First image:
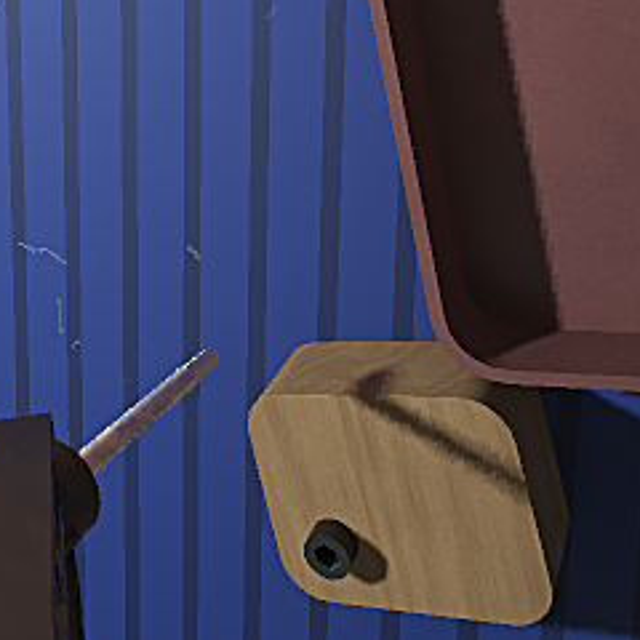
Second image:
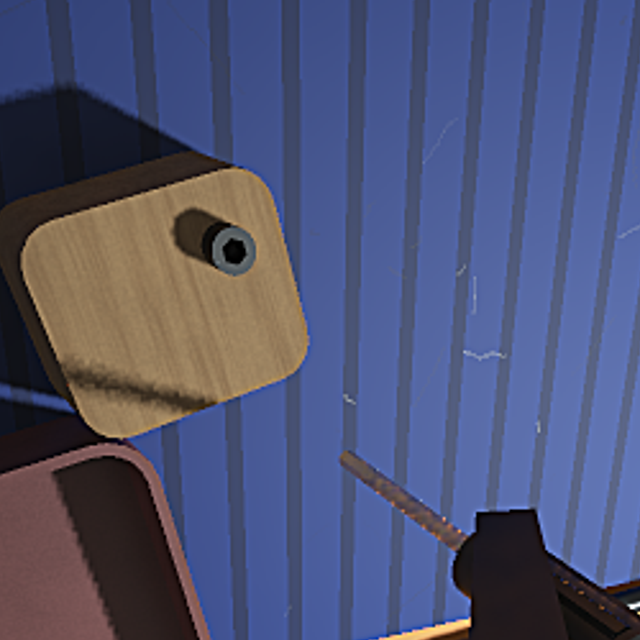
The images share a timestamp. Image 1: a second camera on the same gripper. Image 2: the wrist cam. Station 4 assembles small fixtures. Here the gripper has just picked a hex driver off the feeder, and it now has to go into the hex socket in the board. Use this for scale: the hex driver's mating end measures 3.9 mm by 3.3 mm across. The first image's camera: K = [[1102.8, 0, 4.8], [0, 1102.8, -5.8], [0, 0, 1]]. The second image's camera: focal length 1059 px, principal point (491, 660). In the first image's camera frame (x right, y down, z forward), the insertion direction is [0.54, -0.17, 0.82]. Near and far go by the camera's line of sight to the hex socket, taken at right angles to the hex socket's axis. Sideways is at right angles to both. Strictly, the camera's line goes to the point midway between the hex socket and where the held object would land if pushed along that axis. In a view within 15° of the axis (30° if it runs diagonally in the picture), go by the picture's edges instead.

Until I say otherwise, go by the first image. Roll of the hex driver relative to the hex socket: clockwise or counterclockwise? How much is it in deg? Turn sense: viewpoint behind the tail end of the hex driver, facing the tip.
Can't tell exactly from this view: probably between 21° clockwise and 8° counterclockwise. A closer look or another angle would help.
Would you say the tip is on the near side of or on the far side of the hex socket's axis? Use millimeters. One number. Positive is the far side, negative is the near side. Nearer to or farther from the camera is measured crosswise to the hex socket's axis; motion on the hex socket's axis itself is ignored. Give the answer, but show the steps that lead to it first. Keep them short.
The first image: tip at (211, 357), hex socket at (326, 557)
The second image: tip at (345, 457), hex socket at (234, 251)
Let g be the gap along the axis, d the offset away from the first image's camera, and s the offset to the right in the first image
s ≈ -35.3 mm
In the first image it looks -17.6 mm out along the axis: 0.64 g + 0.77 d + 0.09 s = -17.6
In the second image it looks 27.3 mm across the axis (down is positive): -1.0 d - 0.01 s = 27.3
Solving: g = 9.9 mm, d = -26.9 mm
=> -26.9
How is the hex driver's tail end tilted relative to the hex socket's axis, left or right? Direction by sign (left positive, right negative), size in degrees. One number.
4
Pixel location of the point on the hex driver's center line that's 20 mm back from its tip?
(158, 401)
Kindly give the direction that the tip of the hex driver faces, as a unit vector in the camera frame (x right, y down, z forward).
[0.59, -0.11, 0.80]
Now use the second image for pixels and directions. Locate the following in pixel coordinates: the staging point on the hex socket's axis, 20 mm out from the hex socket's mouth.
(277, 273)
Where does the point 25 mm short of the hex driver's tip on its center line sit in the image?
(408, 504)
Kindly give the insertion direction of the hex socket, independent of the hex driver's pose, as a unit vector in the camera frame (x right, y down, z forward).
[-0.55, -0.46, 0.70]
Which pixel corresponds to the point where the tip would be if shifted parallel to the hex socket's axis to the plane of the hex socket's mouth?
(325, 443)
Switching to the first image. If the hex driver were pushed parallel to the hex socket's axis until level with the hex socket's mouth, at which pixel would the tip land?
(231, 334)
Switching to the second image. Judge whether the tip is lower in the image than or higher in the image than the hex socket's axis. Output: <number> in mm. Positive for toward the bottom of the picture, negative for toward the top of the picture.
41.8
